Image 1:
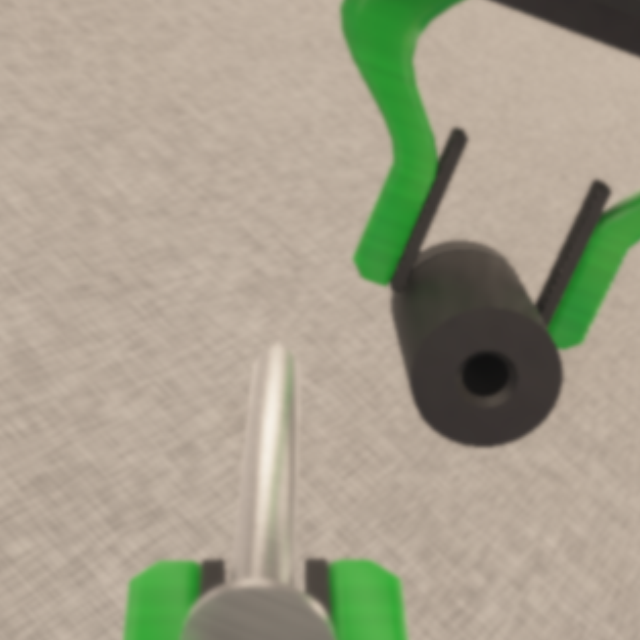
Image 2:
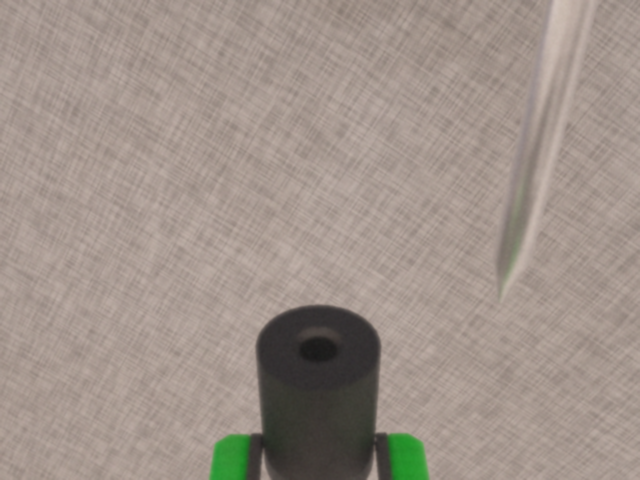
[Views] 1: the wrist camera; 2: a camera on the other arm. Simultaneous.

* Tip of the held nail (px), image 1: (278, 342)
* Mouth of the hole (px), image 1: (486, 379)
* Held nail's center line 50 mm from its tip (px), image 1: (263, 566)
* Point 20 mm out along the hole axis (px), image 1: (514, 451)
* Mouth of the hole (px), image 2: (318, 344)
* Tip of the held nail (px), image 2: (500, 301)
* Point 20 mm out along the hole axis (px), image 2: (317, 241)
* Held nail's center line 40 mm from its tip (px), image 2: (560, 49)
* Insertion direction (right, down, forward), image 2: [0.00, 0.84, 0.55]
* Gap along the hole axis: 7.2 mm
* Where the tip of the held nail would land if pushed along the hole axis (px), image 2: (493, 335)
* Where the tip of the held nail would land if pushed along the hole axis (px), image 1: (277, 320)
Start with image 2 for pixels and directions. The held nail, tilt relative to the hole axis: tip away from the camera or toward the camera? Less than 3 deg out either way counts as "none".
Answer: none
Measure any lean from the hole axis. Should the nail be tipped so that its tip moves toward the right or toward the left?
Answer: Its tip should move toward the right.
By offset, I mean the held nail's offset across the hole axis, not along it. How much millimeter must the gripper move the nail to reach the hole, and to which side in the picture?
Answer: 28.3 mm to the left
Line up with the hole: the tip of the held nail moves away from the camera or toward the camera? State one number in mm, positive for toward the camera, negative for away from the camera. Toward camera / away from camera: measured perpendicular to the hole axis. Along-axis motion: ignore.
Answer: 7.3
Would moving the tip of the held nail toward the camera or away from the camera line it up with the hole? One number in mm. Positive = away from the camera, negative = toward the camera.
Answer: -7.3
